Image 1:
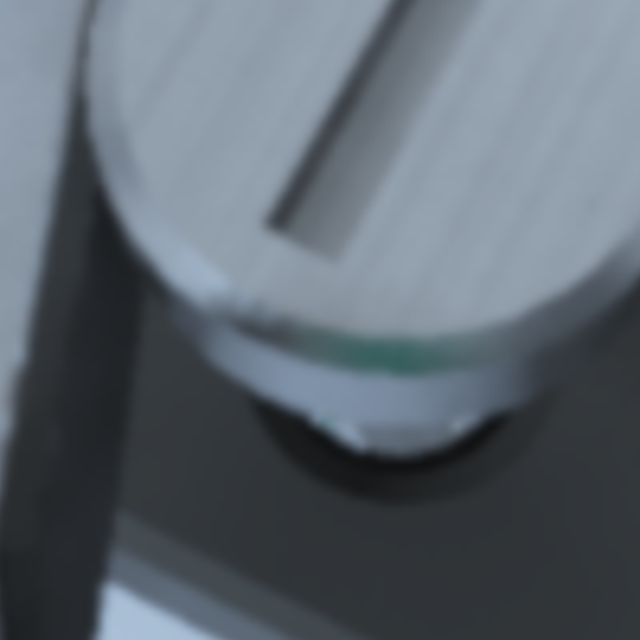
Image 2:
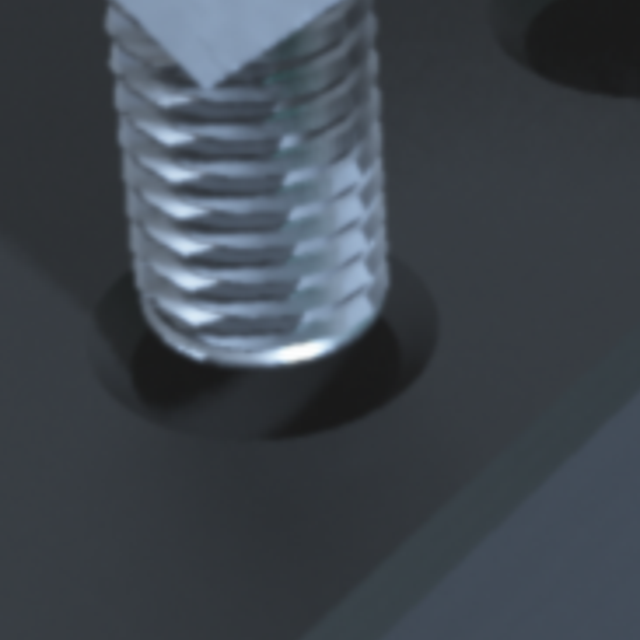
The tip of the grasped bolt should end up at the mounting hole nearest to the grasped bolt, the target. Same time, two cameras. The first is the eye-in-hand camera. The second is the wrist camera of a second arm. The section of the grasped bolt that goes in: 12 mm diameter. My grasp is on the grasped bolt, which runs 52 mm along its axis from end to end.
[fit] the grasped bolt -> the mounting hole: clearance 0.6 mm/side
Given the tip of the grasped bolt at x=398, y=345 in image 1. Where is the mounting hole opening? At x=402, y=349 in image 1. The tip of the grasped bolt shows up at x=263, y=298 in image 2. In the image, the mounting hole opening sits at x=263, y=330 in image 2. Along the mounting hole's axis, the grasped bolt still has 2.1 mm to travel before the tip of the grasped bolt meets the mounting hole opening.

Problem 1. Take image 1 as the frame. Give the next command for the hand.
It's lined up and straight, so slide it straight in.
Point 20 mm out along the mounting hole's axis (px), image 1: x=404, y=263
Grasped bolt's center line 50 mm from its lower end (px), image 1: x=402, y=73
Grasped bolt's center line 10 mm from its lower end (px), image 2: x=249, y=119
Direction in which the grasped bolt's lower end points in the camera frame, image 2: [0.02, 0.71, 0.70]
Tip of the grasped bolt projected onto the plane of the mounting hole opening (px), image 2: x=266, y=333
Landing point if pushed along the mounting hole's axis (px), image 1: x=397, y=353
